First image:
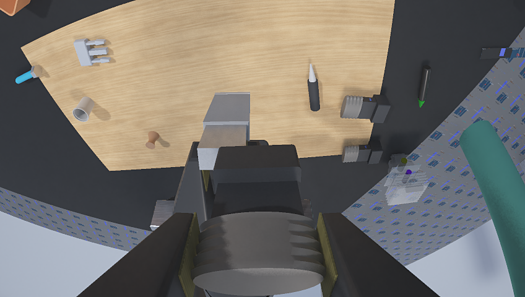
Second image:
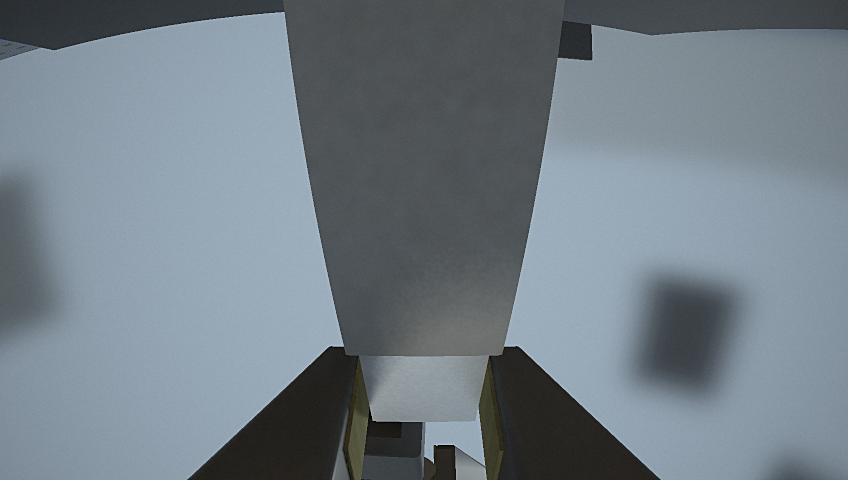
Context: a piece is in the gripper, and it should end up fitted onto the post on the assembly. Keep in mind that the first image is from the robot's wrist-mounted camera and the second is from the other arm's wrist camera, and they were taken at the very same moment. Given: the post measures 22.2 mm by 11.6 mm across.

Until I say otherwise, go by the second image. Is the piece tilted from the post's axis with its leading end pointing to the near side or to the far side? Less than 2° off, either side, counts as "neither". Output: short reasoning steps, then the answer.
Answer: Leading end at (355, 412)
30 mm back along its center line: (370, 457)
If it were straight, that would be at (367, 456)
The difference has a component of 1.7 px to the near side
At about 3.04 px/mm, that's 1.7 / 3.04 = 0.6 mm
Its tail end leans asin(0.6 / 30) = 1° that way, so its leading end points to the far side
Answer: neither
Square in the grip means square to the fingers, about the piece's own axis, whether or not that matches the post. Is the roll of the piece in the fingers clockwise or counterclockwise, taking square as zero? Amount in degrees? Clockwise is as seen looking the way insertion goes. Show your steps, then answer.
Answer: Across its leading end, its midline runs from (291, 407) to (422, 415)
Square in the fingers, that would run from (290, 409) to (422, 413)
So it's rolled about 2° counterclockwise
Answer: 2° counterclockwise
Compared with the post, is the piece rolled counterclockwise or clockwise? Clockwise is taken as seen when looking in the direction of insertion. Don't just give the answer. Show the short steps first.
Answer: Across its leading end, its midline runs from (291, 407) to (422, 415)
Matched to the post, that would run from (290, 409) to (422, 413)
So it's rolled about 2° counterclockwise
Answer: Counterclockwise
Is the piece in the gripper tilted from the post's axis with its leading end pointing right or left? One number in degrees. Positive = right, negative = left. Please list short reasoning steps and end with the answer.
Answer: Leading end at (355, 412)
30 mm back along its center line: (370, 457)
If it were straight, that would be at (367, 456)
The difference has a component of 2.3 px right
At about 3.36 px/mm, that's 2.3 / 3.36 = 0.7 mm
Its tail end leans asin(0.7 / 30) = 1° that way, so its leading end points left
Answer: -1
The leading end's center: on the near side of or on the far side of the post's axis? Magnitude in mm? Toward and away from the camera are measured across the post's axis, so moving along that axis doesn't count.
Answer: 3.0 mm to the far side
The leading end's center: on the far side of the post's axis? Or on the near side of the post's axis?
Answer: Far side
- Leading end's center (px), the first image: (257, 167)
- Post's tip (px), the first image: (221, 159)
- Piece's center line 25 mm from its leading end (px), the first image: (257, 203)
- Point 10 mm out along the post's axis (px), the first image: (219, 170)
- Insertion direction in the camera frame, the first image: [-0.04, -0.45, 0.89]
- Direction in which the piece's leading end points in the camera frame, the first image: [-0.01, -0.47, 0.88]
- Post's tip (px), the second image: (424, 398)
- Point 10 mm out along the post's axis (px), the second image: (424, 418)
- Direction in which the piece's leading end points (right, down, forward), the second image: [-0.03, -0.76, -0.65]
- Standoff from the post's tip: 8.0 mm
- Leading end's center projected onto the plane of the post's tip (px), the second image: (350, 396)
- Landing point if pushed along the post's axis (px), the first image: (257, 158)
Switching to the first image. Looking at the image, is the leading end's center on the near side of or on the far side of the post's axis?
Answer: Near side
